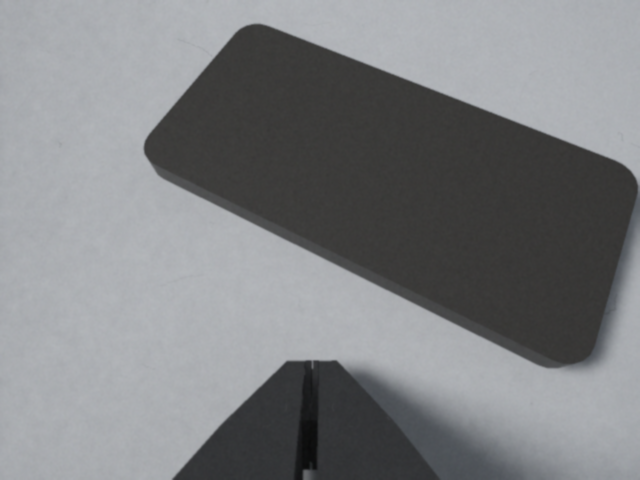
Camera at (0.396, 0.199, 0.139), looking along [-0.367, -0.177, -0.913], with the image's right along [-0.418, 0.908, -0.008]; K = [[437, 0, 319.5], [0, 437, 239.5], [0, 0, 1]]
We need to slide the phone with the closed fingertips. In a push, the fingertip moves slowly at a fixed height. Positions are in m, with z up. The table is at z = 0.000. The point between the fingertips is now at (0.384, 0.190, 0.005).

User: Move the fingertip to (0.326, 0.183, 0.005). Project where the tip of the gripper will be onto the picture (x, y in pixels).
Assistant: (366, 210)

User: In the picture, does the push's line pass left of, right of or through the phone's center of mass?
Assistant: Through it

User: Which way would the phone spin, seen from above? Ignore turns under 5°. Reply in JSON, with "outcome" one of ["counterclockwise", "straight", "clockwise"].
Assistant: {"outcome": "straight"}
